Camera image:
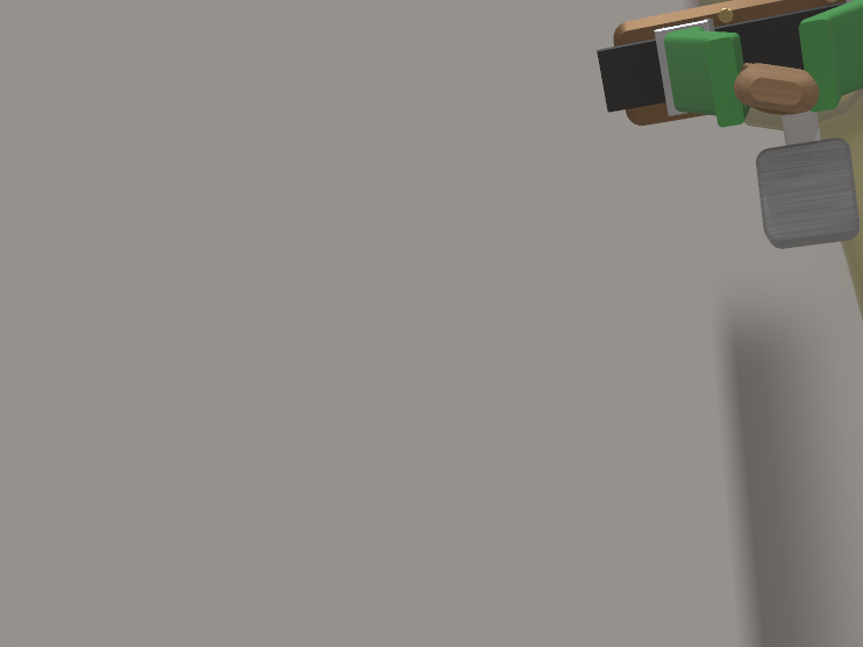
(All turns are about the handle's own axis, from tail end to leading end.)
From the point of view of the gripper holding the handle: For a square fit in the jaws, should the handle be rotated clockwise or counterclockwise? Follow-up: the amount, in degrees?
Clockwise, 19°
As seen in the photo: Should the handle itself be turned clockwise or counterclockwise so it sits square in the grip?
Counterclockwise
